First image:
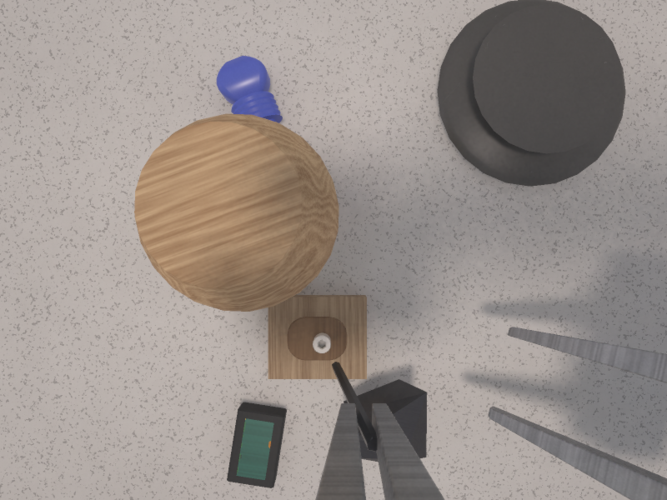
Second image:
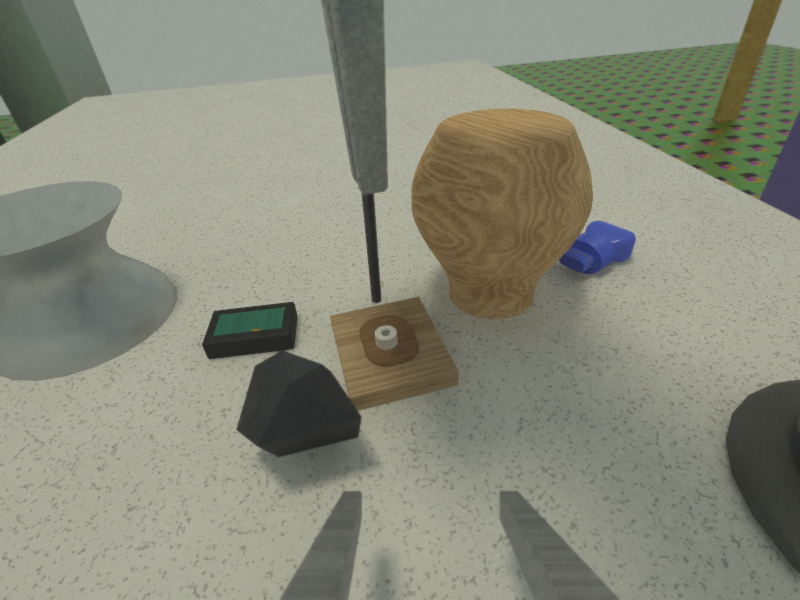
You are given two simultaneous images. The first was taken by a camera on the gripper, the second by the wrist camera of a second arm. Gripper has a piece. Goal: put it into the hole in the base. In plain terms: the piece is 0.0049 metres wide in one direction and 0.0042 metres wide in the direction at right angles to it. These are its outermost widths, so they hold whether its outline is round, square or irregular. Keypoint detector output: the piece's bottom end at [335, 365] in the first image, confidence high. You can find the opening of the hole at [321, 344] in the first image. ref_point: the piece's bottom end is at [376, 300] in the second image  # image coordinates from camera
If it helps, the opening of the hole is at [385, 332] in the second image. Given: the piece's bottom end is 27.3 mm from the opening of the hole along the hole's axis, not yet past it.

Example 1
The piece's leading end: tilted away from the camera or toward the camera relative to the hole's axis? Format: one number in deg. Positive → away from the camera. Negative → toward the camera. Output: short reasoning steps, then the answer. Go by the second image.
Leading end at [376, 300]
50 mm back along its center line: [368, 205]
If it were straight, that would be at [364, 194]
The difference has a component of 9.1 px toward the camera
At about 1.12 px/mm, that's 9.1 / 1.12 = 8.1 mm
Its rear end leans asin(8.1 / 50) = 9° that way, so its leading end points away from the camera
Answer: 9

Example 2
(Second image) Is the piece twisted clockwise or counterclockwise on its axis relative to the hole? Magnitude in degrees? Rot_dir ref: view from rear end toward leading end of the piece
Unclear from this view: probably between 10° clockwise and 20° counterclockwise. I'd look again from closer, or from another side.

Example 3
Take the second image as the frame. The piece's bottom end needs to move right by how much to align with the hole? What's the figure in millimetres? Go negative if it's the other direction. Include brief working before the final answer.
Leading end at [376, 300], hole at [385, 332]
Gap along the axis ≈ 27.3 mm
Pushed straight in, it lands at [381, 345]
Its miss has a component of 5.4 px left
Scale that way ≈ 2.04 px/mm
Offset = 5.4 / 2.04 = 2.6 mm
Answer: 2.6

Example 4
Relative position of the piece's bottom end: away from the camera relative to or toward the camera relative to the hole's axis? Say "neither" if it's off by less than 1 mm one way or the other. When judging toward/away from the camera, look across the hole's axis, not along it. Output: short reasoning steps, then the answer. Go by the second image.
The second image: leading end at [376, 300], hole at [385, 332]
The first image: leading end at [335, 365], hole at [321, 344]
Let g be the gap along the axis, d the offset away from the second image's camera, and s the offset to the right in the second image
s ≈ -2.6 mm
In the second image it looks 14.5 mm out along the axis: 0.76 g + 0.65 d + 0.01 s = 14.5
In the first image it looks 9.5 mm across the axis (right is positive): -1.0 d - 0.02 s = 9.5
Solving: g = 27.2 mm, d = -9.4 mm
Answer: Toward

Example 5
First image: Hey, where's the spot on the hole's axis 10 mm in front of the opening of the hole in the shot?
[320, 348]

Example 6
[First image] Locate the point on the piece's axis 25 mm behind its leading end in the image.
[344, 382]

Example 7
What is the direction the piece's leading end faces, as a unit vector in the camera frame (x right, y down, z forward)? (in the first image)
[-0.16, 0.00, 0.99]

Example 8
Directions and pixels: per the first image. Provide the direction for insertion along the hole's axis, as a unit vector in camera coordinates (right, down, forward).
[0.00, 0.00, 1.00]

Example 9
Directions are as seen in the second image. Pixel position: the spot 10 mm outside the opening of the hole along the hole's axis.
[384, 316]

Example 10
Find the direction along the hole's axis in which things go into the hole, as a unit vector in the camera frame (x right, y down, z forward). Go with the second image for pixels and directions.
[0.06, 0.80, 0.60]

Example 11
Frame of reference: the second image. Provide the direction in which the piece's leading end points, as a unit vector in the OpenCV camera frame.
[0.02, 0.69, 0.72]

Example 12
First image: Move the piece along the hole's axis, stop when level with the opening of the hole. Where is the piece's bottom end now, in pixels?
[336, 351]
